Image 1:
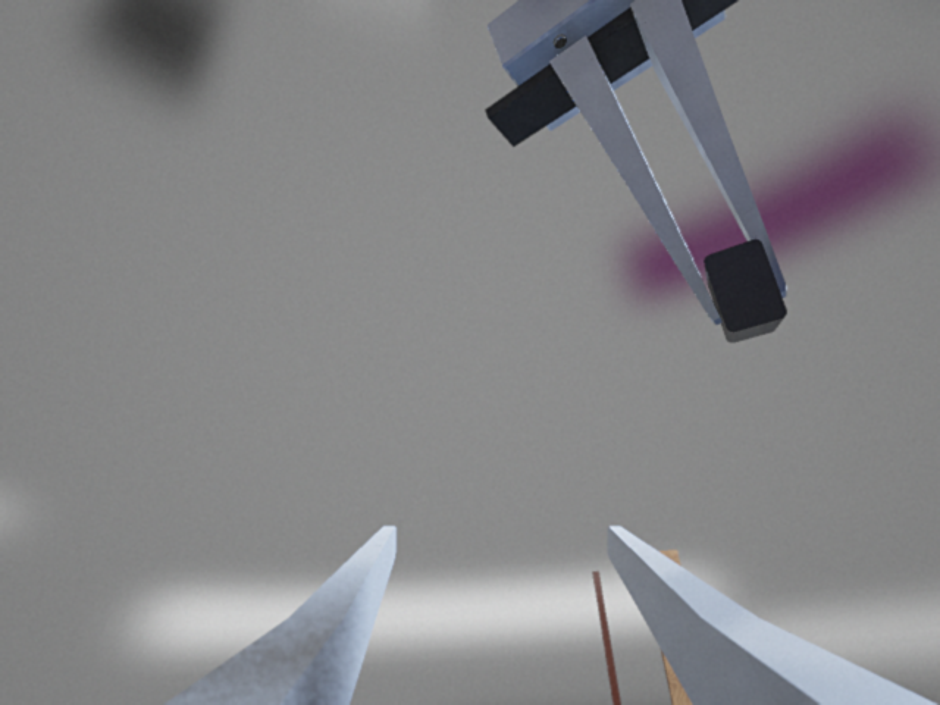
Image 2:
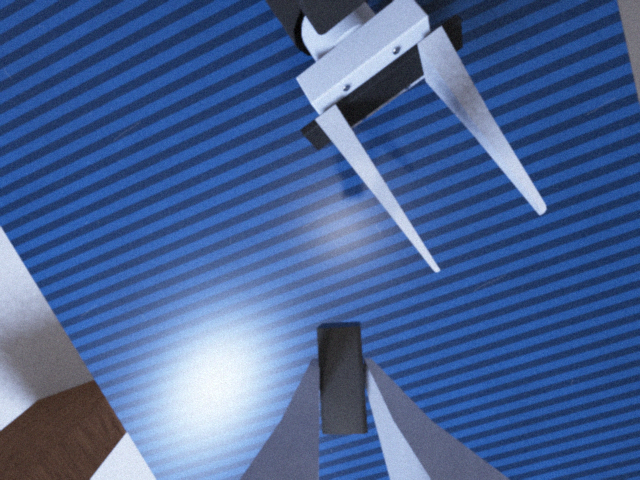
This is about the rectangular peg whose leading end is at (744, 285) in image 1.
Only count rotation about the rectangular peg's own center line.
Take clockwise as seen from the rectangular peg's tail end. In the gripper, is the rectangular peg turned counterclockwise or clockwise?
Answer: Counterclockwise

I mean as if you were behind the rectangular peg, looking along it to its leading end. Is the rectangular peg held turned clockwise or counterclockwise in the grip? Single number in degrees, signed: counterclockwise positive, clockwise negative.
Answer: 6

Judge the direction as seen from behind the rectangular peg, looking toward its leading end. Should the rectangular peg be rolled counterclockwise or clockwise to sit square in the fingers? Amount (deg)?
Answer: 6° clockwise

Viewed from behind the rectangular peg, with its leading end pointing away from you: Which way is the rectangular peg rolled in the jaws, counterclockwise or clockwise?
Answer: Counterclockwise
